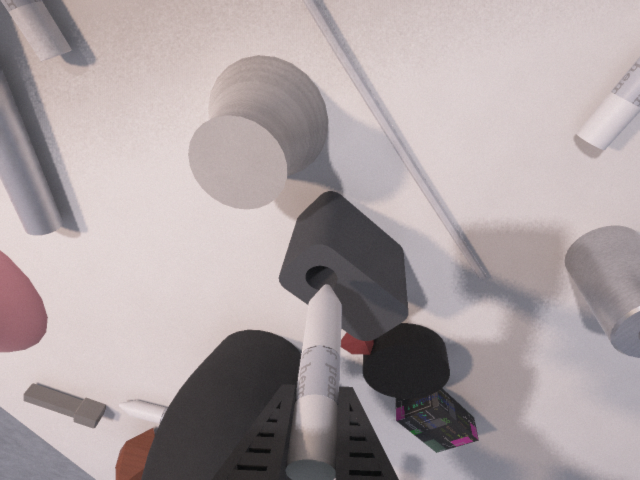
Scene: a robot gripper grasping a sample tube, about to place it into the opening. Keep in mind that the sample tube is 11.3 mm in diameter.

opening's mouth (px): x=321, y=278
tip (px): x=326, y=287
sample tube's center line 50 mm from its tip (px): x=315, y=416
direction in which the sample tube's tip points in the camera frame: [0.06, -0.56, 0.83]
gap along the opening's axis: 8.6 mm
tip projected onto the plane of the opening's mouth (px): x=329, y=272

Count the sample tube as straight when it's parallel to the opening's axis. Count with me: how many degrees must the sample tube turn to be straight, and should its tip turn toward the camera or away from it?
2.3 degrees, toward the camera.

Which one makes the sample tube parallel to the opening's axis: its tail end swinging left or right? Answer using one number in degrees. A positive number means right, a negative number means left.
-2.7

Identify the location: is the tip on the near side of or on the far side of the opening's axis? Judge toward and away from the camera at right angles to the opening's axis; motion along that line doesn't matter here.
near side
